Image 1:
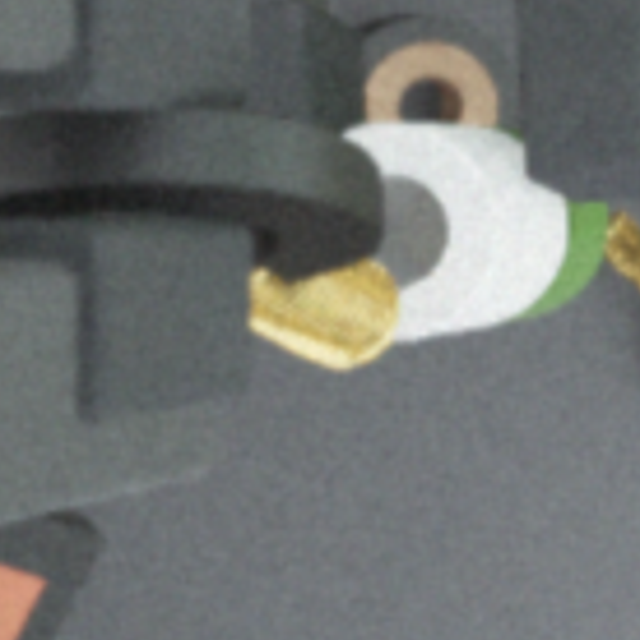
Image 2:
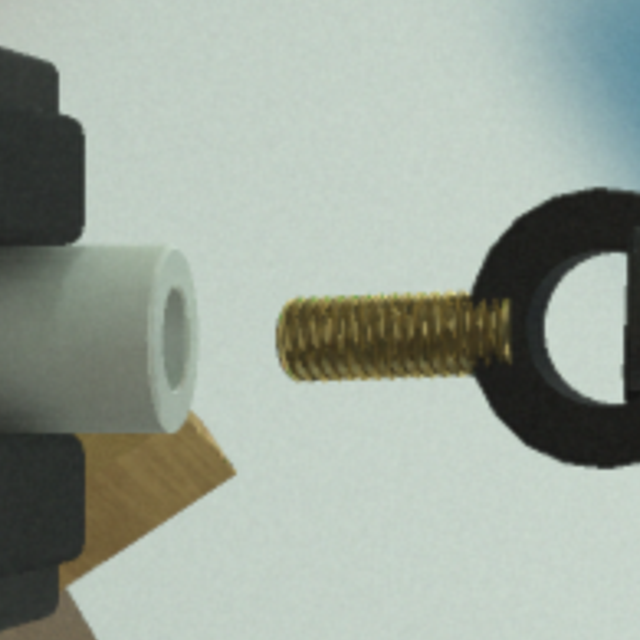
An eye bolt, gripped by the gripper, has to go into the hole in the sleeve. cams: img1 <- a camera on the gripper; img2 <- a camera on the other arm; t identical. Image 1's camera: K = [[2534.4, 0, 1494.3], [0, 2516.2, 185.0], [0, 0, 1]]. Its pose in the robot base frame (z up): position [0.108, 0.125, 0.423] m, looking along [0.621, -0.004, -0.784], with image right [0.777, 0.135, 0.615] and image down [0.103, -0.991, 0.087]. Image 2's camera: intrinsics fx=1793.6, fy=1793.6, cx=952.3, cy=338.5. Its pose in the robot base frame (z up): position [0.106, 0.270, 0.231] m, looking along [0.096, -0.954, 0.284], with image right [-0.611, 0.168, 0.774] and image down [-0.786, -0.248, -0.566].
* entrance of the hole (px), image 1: [387, 232]
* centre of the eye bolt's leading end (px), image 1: [347, 313]
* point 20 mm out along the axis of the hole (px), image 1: [271, 240]
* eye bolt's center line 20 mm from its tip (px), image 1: [226, 244]
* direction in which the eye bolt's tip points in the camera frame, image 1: [-0.05, 0.27, 0.96]
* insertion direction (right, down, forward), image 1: [-0.04, -0.01, 1.00]
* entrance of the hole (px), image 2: [176, 338]
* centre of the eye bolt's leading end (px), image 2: [295, 340]
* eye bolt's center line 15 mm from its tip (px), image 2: [453, 334]
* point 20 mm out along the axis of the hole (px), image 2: [415, 338]
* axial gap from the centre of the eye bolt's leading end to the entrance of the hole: 8.8 mm
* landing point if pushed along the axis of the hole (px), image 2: [192, 340]
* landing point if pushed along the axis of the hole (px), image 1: [395, 306]

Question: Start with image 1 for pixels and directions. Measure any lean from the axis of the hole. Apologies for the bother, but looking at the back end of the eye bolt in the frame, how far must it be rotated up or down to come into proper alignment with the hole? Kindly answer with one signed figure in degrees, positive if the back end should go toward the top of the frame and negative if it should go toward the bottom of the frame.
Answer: -16°

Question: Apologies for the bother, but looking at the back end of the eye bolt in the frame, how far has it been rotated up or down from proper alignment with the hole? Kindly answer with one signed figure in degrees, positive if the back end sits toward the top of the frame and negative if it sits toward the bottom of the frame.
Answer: +16°

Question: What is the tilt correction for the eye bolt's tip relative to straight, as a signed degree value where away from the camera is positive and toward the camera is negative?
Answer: -2°

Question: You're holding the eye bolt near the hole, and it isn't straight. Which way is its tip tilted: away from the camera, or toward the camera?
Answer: away

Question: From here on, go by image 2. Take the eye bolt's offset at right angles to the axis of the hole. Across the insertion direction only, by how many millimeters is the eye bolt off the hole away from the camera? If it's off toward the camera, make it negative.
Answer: +5.7 mm

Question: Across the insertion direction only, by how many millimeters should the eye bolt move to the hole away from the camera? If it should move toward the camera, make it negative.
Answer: -5.7 mm

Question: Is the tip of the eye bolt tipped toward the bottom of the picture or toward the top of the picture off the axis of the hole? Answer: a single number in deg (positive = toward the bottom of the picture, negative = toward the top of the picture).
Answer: 2

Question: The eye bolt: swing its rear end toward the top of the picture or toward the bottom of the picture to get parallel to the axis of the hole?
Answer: down
